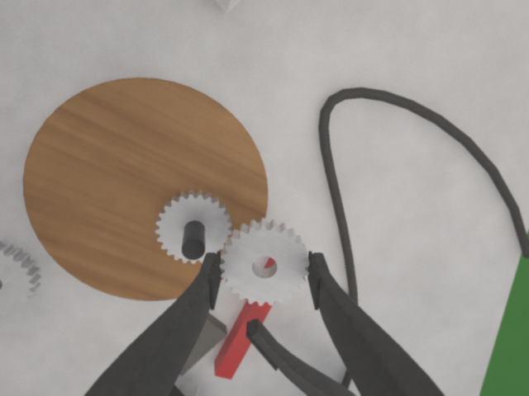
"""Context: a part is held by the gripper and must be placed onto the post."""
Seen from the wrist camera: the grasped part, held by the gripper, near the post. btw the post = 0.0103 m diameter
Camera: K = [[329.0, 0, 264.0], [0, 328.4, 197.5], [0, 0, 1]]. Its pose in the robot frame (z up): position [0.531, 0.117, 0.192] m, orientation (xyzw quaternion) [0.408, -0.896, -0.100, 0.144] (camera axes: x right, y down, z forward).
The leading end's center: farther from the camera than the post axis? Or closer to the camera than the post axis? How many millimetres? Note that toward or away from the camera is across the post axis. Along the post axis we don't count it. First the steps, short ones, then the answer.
Leading end at (264, 257), post at (193, 249)
Gap along the axis ≈ 5.8 mm
Pushed straight on, it lands at (262, 252)
Its miss has a component of 14.9 px farther from the camera
Scale that way ≈ 2.01 px/mm
Offset = 14.9 / 2.01 = 7.4 mm
Final answer: 7.4 mm farther
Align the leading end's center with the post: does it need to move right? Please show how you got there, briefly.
Leading end at (264, 257), post at (193, 249)
Gap along the axis ≈ 5.8 mm
Pushed straight on, it lands at (262, 252)
Its miss has a component of 67.7 px right
Scale that way ≈ 2.25 px/mm
Offset = 67.7 / 2.25 = 30.1 mm
Final answer: No
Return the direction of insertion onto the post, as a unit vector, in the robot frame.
[0.00, 0.00, -1.00]
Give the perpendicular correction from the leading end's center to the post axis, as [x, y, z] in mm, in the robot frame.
[22.5, 21.2, 0.0]
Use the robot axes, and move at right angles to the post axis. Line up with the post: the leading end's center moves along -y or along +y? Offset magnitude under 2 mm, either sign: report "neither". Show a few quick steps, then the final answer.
Move right ≈ -30.0 mm, along [-0.54, -0.84, 0.00]
Move farther from the camera ≈ -7.4 mm, along [-0.84, 0.54, 0.00]
y: -30.0 × -0.84 + -7.4 × 0.54 = 21.2 mm
Final answer: +y
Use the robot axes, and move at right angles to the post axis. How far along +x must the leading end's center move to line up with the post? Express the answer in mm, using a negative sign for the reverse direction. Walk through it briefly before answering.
Move right ≈ -30.0 mm, along [-0.54, -0.84, 0.00]
Move farther from the camera ≈ -7.4 mm, along [-0.84, 0.54, 0.00]
x: -30.0 × -0.54 + -7.4 × -0.84 = 22.4 mm
Final answer: 22.4
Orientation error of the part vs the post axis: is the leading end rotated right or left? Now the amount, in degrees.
10 degrees right
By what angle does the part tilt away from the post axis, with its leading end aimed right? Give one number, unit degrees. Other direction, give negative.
10
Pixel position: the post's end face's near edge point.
(191, 239)
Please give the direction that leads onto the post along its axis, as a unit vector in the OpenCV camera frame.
[-0.18, -0.30, 0.94]
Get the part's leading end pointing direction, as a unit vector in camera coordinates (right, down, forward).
[0.00, -0.30, 0.95]
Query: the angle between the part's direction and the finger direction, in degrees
0
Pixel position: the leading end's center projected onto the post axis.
(193, 255)
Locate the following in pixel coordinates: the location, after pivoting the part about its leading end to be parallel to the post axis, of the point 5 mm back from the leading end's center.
(266, 263)
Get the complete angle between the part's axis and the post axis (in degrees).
10
